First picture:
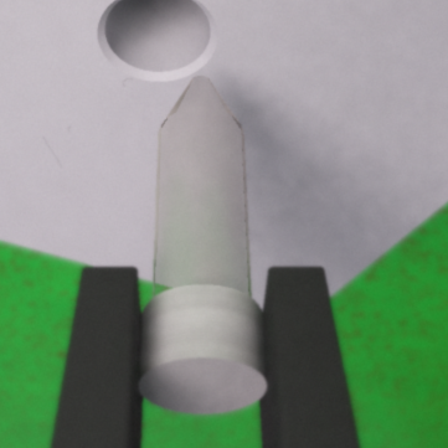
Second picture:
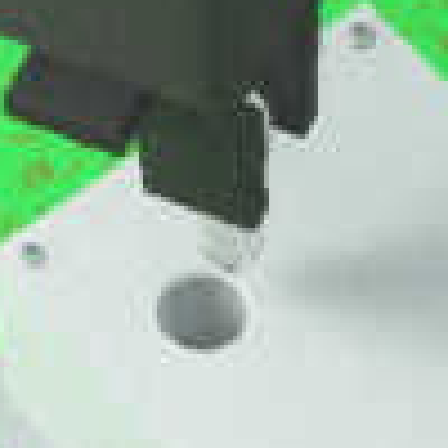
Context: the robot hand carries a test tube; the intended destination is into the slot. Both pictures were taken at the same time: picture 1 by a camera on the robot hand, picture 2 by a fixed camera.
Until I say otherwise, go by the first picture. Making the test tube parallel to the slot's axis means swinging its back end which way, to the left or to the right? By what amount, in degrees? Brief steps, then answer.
Tip at (200, 82)
30 mm back along its center line: (201, 267)
If it were straight, that would be at (202, 267)
The difference has a component of 1.1 px to the left
At about 8.75 px/mm, that's 1.1 / 8.75 = 0.1 mm
Its back end leans asin(0.1 / 30) = 0° that way
=> 0°

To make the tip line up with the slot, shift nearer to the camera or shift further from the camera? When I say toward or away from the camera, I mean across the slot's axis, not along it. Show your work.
The first picture: tip at (200, 82), slot at (157, 37)
The second picture: tip at (231, 267), slot at (205, 310)
Let g be the gap along the axis, d the offset away from the first picture's camera, and s the offset to the right in the first picture
s ≈ 5.9 mm
In the first picture it looks 5.8 mm out along the axis: 0.65 g + 0.76 d - 0.03 s = 5.8
In the second picture it looks 6.9 mm out along the axis: 0.5 g - 0.4 d + 0.77 s = 6.9
Solving: g = 6.5 mm, d = 2.3 mm
=> nearer

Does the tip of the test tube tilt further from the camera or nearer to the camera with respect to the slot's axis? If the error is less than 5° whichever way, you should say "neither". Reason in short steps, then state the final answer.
If it were straight, the test tube would be seen about 44° from end-on
It's seen about 44° from end-on
Its back end leans 44 - 44 = 0°
=> neither

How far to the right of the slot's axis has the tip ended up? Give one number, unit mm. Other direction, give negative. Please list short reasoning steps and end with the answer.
Tip at (200, 82), slot at (157, 37)
Gap along the axis ≈ 6.5 mm
Pushed straight in, it lands at (200, 50)
Its miss has a component of 42.8 px to the right
Scale that way ≈ 7.23 px/mm
Offset = 42.8 / 7.23 = 5.9 mm
=> 5.9
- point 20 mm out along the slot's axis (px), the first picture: (154, 146)
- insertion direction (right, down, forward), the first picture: [0.00, -0.81, 0.58]
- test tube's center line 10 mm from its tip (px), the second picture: (230, 236)
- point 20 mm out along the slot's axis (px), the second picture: (203, 248)
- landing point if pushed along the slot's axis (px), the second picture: (232, 287)
